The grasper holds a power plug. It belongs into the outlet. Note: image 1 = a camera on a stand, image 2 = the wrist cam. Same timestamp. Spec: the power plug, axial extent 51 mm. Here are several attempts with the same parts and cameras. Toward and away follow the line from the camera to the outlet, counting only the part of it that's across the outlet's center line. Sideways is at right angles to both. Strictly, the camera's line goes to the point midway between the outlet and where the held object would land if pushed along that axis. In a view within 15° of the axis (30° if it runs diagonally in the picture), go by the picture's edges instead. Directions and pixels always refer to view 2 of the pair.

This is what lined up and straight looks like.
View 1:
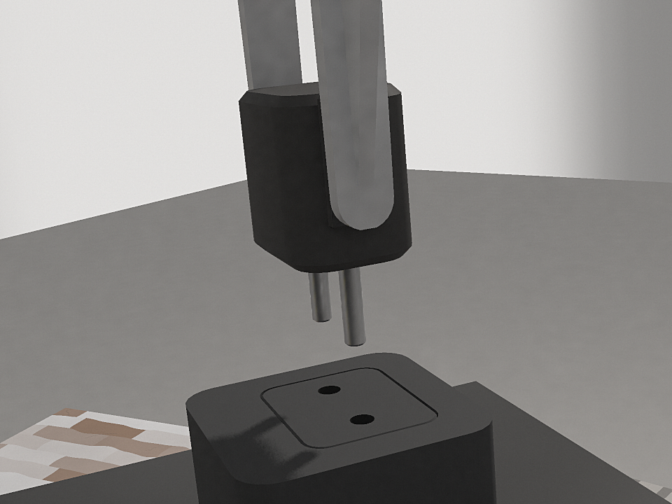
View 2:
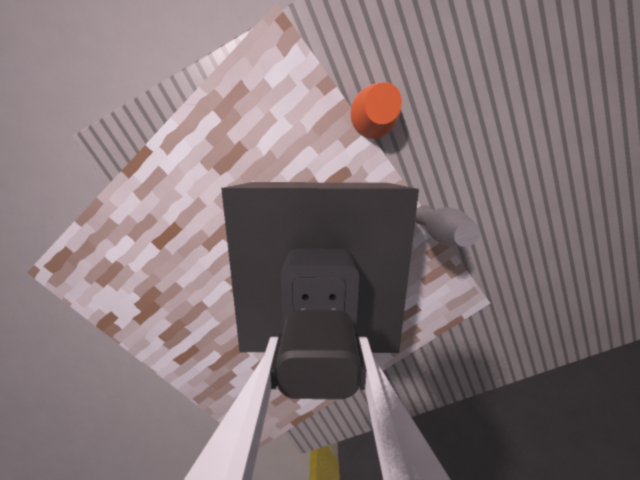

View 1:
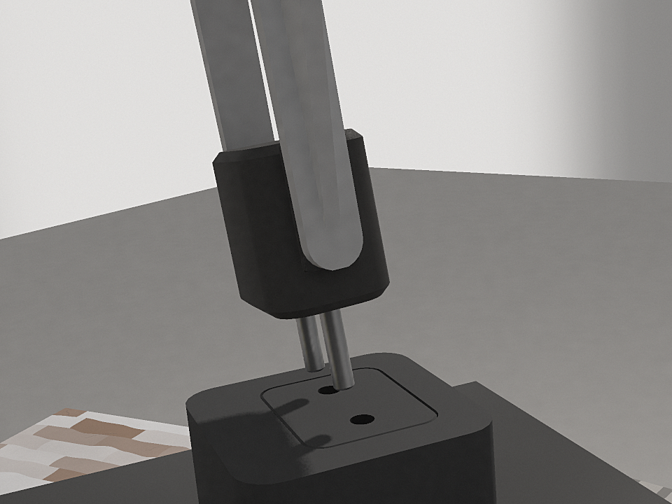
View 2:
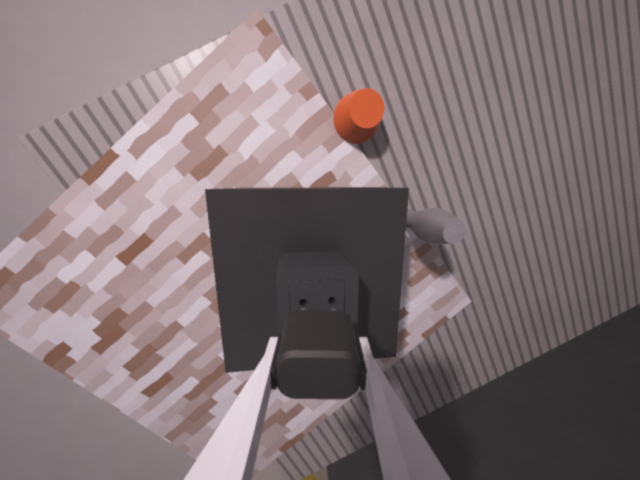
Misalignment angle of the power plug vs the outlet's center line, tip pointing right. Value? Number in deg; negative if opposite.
7.6
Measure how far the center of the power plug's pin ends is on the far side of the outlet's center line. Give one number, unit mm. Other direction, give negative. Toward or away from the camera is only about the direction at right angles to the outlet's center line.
2.9
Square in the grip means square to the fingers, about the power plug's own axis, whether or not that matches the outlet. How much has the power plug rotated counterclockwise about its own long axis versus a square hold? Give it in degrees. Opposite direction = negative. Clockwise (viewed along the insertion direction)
-0.8
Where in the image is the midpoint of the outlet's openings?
(317, 301)
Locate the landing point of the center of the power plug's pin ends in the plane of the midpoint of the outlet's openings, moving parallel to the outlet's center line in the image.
(317, 305)

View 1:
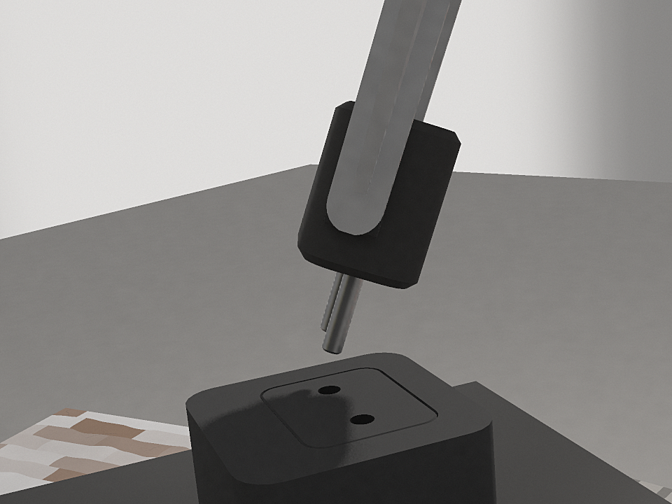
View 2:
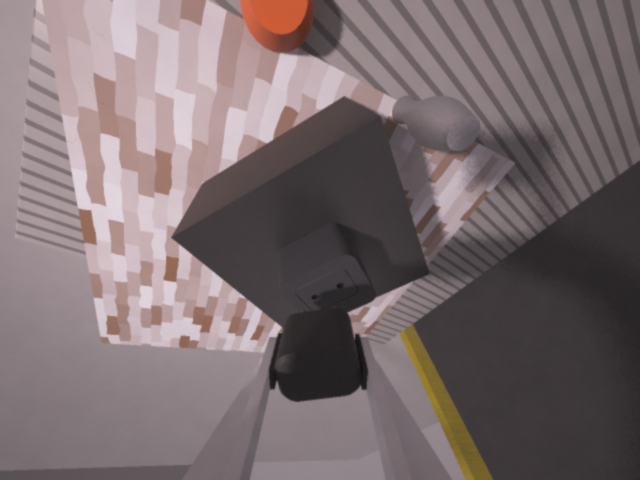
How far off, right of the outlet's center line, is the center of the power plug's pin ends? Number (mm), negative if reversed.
-8.0
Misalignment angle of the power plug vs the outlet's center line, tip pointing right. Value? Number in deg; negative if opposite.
5.2
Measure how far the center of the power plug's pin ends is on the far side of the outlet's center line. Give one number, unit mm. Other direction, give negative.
2.1
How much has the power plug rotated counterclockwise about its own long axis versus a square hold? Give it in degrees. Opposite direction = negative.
9.3
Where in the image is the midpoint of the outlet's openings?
(327, 291)
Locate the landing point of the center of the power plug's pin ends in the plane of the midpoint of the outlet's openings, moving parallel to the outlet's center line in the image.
(316, 295)

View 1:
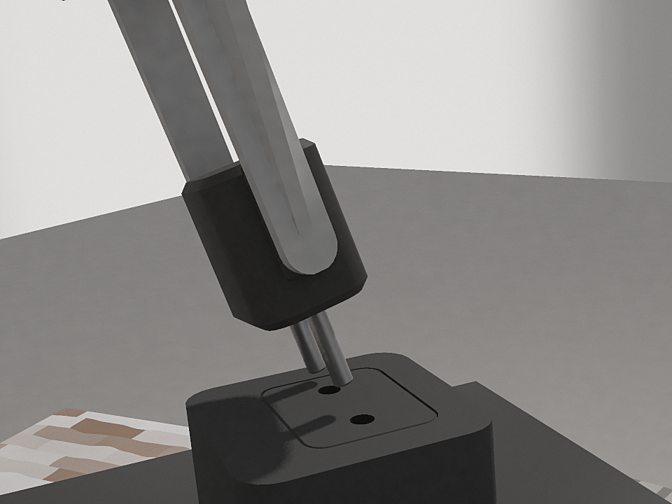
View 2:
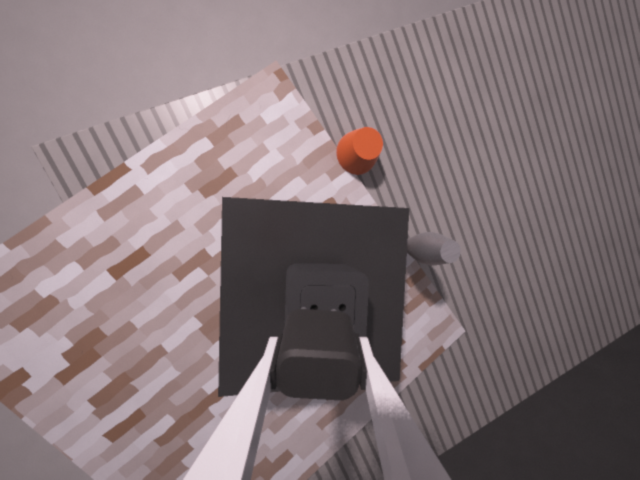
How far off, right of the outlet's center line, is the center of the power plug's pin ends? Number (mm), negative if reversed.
-6.1
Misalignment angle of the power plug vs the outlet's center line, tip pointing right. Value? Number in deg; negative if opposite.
15.8
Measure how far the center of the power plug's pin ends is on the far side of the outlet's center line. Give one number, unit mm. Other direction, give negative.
-3.5
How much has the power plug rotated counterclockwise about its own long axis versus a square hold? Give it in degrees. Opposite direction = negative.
-4.1
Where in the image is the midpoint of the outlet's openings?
(328, 307)
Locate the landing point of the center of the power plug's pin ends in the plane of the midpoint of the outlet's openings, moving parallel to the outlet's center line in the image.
(317, 308)

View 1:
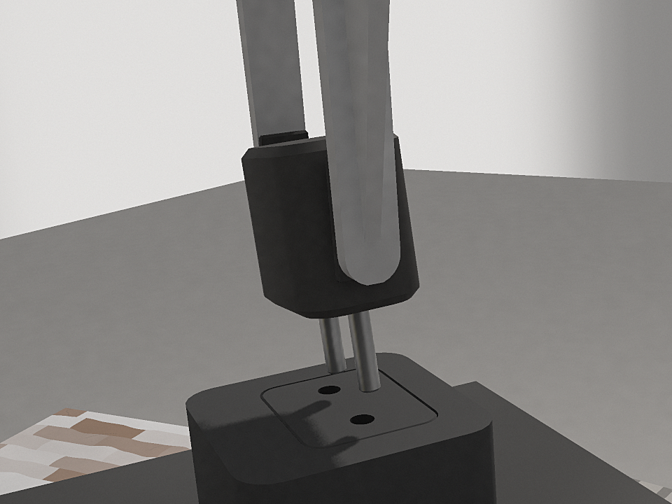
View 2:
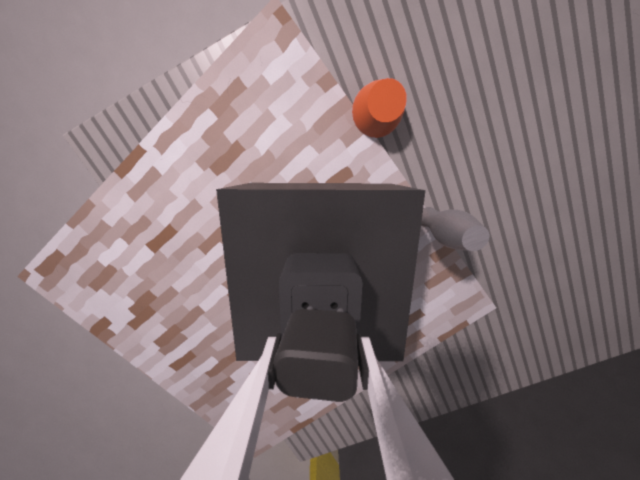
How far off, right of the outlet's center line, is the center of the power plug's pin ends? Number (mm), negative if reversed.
3.7
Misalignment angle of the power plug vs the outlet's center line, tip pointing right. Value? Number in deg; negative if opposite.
6.5
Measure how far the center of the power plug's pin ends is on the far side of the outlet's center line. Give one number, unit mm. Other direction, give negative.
-0.8
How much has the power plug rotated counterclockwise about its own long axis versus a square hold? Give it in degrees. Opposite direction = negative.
0.1
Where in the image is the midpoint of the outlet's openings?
(319, 305)
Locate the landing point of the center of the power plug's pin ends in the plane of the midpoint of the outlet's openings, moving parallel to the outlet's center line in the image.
(325, 304)
